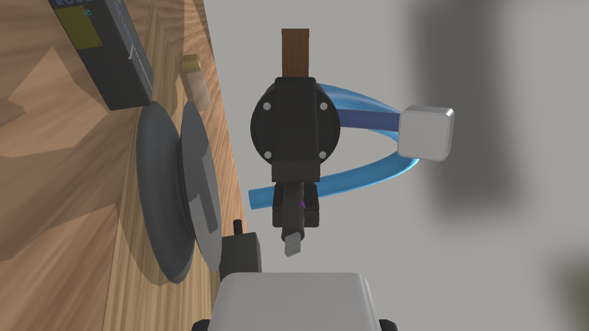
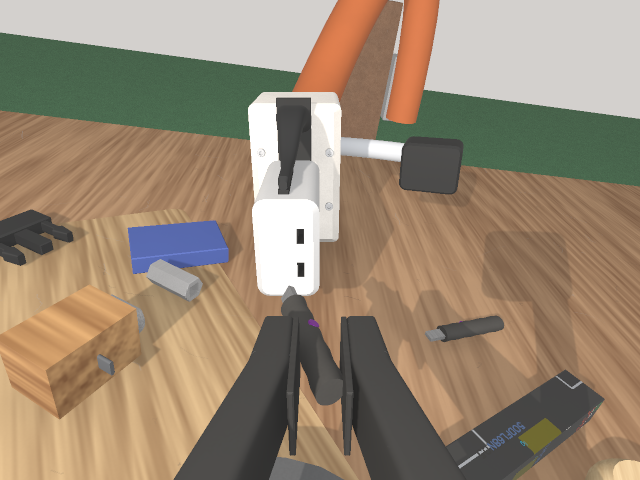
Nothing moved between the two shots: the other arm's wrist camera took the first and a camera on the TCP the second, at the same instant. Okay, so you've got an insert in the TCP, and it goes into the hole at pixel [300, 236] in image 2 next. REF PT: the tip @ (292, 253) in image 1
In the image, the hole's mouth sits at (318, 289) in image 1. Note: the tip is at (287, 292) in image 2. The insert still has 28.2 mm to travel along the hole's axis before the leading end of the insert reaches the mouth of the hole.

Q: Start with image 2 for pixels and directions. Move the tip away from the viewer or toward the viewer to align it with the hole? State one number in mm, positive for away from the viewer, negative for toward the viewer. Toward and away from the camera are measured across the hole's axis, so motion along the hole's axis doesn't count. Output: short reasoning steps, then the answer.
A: Image 2: tip at (287, 292), hole at (300, 236)
Image 1: tip at (292, 253), hole at (318, 289)
Let g be the gap along the axis, d the offset away from image 2's camera, and s the offset to the right in image 2
s ≈ -2.5 mm
In image 2 it looks 19.9 mm out along the axis: 0.44 g + 0.9 d + 0.01 s = 19.9
In image 1 it looks 13.8 mm out along the axis: 0.57 g - 0.02 d + 0.82 s = 13.8
Solving: g = 28.1 mm, d = 8.4 mm
Final answer: -8.4

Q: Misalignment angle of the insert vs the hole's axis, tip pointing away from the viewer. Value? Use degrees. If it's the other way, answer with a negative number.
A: 3

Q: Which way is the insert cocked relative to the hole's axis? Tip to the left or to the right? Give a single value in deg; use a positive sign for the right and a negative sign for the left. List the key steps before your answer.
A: Tip at (287, 292)
30 mm back along its center line: (310, 346)
If it were straight, that would be at (280, 350)
The difference has a component of 30.3 px to the right
At about 3.47 px/mm, that's 30.3 / 3.47 = 8.7 mm
Its rear end leans asin(8.7 / 30) = 17° that way, so its tip points to the left
Final answer: -17

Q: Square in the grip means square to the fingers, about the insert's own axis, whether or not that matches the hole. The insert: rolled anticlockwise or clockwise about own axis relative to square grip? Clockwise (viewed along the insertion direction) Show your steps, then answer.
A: Across its tip, its midline runs from (283, 299) to (291, 285)
Square in the fingers, that would run from (287, 299) to (287, 285)
So it's rolled about 31° clockwise
Final answer: clockwise

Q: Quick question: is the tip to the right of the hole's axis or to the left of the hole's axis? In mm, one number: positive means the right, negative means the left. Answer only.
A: -2.5

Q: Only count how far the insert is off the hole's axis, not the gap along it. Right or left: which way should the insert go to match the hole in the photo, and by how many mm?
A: Right, 2.5 mm

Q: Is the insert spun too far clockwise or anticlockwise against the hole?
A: clockwise

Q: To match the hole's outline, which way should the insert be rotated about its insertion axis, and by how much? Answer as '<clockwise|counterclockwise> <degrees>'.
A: counterclockwise 31
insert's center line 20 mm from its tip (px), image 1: (293, 216)
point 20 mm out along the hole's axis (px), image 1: (315, 256)
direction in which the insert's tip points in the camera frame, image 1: [-0.01, 0.58, -0.81]
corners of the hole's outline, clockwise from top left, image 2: (297, 229), (303, 229), (303, 243), (297, 243)
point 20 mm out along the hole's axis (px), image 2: (297, 260)
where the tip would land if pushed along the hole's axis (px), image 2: (292, 254)
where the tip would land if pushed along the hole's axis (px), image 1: (292, 299)
